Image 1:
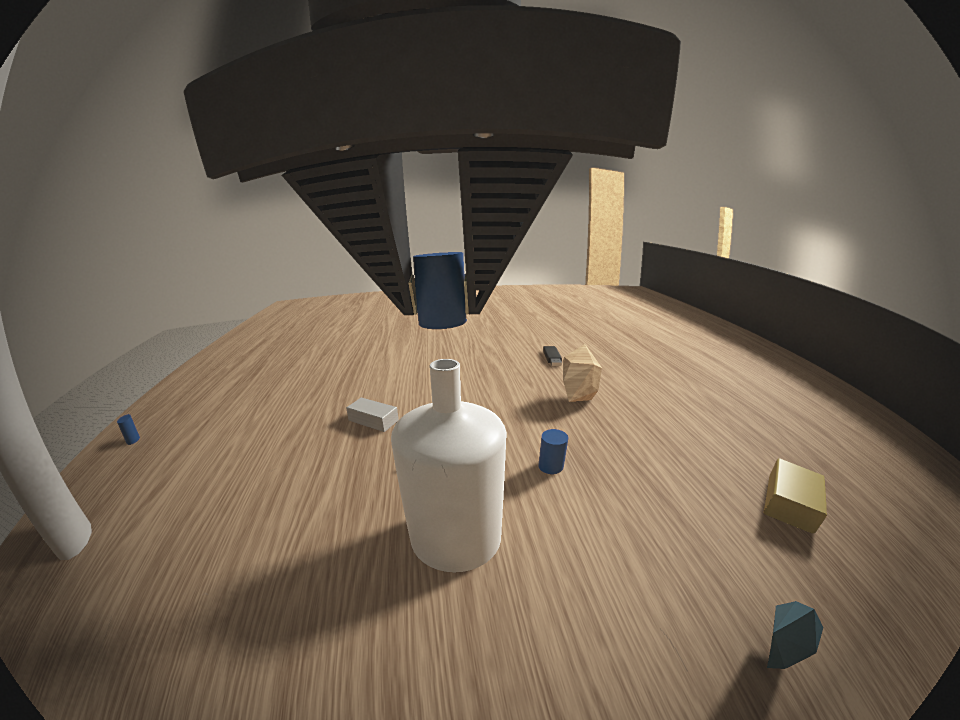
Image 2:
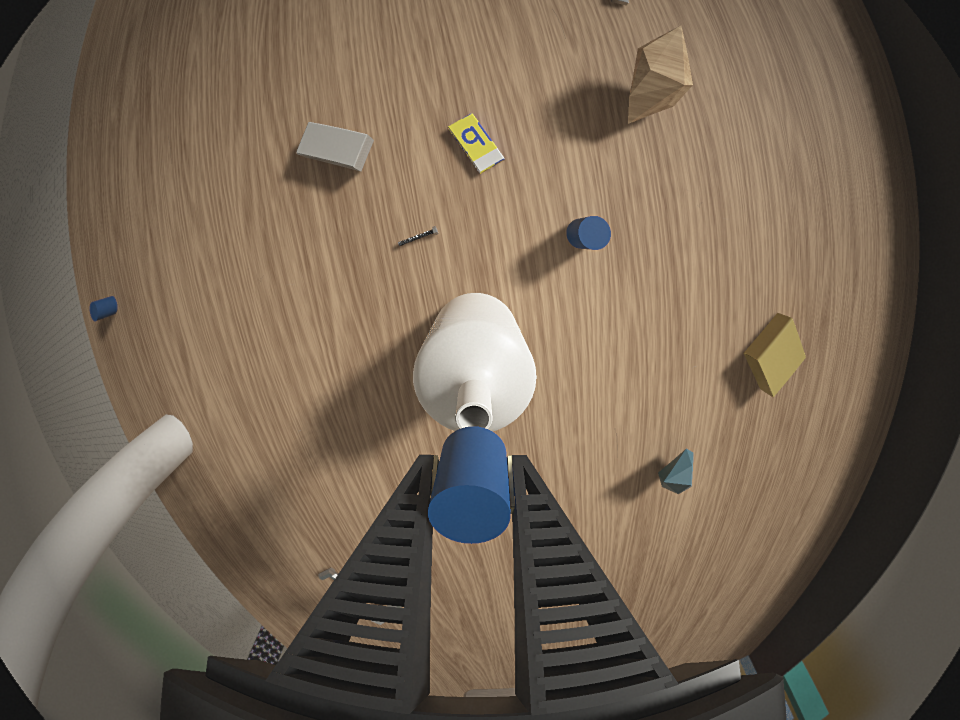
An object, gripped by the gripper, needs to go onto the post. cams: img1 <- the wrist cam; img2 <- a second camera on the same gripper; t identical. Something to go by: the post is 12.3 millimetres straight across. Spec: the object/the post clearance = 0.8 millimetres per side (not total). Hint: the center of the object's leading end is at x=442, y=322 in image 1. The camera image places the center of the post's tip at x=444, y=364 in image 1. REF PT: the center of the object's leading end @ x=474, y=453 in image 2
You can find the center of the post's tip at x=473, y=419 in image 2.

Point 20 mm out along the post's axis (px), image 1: x=442, y=316
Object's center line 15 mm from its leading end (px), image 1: x=440, y=284
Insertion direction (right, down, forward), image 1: [0.01, 0.92, 0.39]
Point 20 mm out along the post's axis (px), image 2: x=473, y=453
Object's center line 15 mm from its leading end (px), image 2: x=471, y=485
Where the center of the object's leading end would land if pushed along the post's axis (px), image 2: x=474, y=423
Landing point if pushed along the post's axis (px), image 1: x=444, y=365
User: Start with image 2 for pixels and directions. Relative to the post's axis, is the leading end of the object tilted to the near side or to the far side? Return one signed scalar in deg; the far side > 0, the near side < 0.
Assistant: +1
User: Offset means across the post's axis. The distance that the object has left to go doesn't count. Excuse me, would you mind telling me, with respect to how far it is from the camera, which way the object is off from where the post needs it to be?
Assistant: Too far from the camera
